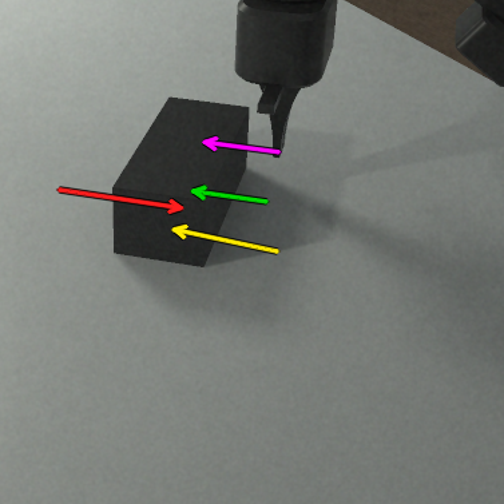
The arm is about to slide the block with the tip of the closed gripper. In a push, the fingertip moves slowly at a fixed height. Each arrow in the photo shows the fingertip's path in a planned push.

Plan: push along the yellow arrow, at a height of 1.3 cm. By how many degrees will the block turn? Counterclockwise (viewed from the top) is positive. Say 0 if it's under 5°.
-19
